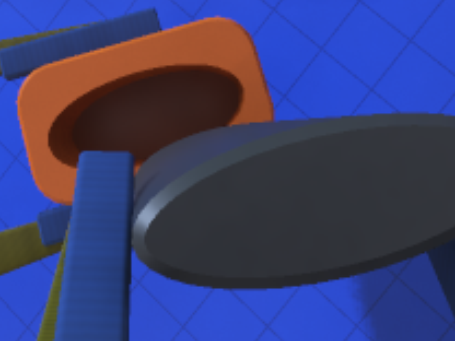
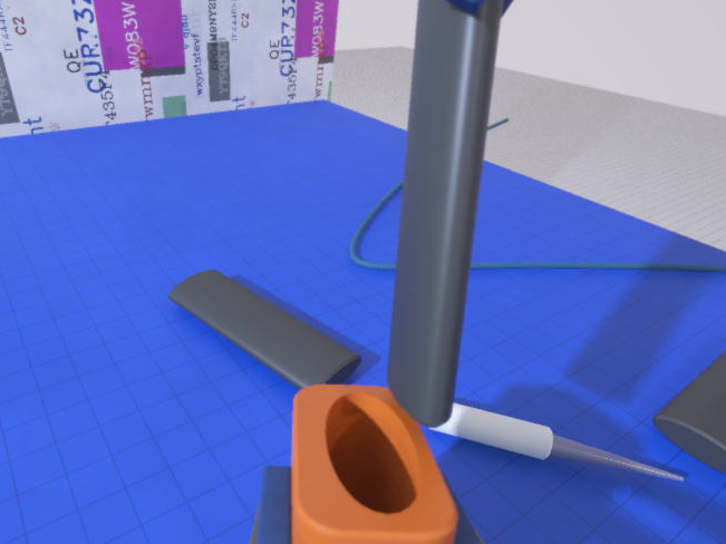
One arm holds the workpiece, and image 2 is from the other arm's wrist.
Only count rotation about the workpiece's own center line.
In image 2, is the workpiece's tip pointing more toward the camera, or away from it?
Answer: Away
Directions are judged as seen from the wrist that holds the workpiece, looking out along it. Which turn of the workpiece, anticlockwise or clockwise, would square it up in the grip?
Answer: Clockwise
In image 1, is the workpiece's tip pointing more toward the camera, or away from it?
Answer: Away
